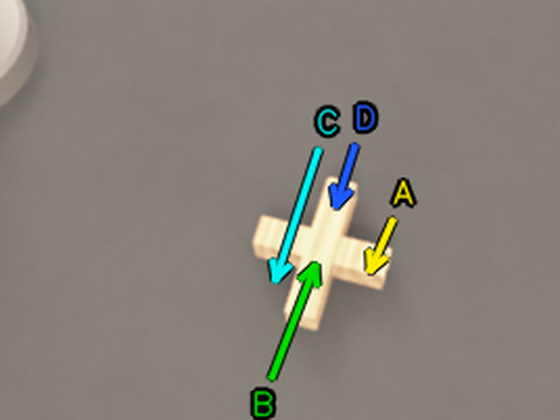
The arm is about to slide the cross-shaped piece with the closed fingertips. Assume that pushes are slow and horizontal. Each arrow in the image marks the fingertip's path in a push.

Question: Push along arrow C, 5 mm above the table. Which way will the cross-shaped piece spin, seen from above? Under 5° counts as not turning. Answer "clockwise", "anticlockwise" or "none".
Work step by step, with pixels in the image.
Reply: The push goes from (318, 150) to (275, 279).
In the image, it goes mostly down.
The center of mass is at (322, 252).
The push's line passes left of the center of mass.
Pushing down, left of the center of mass, turns it counterclockwise.
Answer: anticlockwise
